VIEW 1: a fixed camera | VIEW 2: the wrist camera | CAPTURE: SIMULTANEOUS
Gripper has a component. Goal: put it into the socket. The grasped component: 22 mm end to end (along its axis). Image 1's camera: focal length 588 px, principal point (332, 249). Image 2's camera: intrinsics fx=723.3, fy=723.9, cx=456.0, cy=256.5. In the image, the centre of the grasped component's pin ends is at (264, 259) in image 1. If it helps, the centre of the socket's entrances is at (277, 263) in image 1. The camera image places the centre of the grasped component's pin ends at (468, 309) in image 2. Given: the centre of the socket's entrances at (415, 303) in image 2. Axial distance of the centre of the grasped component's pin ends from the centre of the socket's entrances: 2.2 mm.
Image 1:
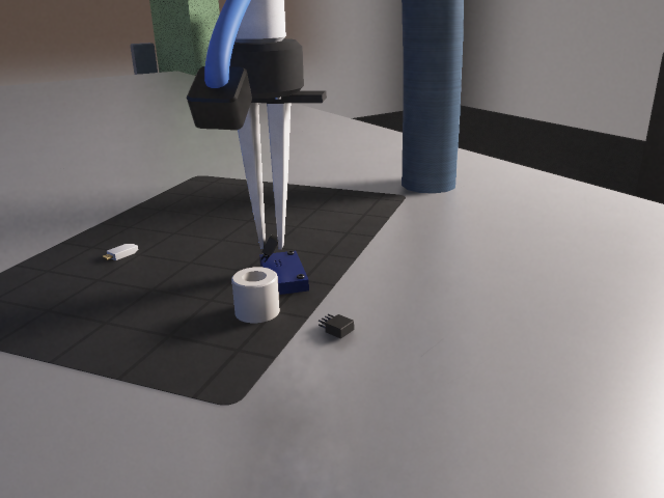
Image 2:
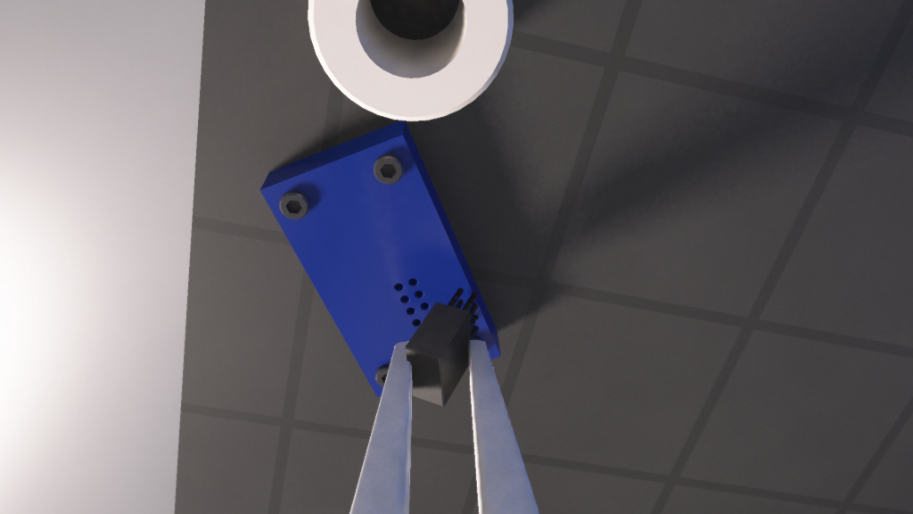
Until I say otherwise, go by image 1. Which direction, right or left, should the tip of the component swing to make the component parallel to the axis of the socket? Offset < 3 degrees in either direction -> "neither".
right

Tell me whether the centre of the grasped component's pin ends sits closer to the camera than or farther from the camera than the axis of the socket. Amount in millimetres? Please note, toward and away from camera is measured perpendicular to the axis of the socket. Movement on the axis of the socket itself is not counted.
4 mm farther

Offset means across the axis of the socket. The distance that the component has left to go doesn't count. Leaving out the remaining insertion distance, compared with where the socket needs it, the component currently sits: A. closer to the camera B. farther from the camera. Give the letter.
B

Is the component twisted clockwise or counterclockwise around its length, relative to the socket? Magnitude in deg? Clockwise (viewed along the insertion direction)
20.8 degrees clockwise

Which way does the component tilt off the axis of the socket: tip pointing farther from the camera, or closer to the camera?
closer

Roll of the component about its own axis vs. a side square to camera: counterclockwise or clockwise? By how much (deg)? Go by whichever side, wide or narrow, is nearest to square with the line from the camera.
Hard to tell from this view: somewhere between 35.0 degrees clockwise and 0.0 degrees. I'd look again from closer, or from another side.
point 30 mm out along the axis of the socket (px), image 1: (275, 230)
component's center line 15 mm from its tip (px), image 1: (271, 244)
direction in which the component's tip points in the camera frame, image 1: [-0.45, 0.86, 0.24]
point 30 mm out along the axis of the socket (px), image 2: (412, 385)
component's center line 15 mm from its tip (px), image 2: (440, 353)
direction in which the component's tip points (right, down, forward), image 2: [0.42, -0.59, 0.69]
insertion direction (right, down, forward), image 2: [-0.03, -0.48, 0.88]
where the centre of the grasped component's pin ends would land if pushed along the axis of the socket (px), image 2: (468, 303)
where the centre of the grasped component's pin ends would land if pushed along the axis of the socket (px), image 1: (264, 262)
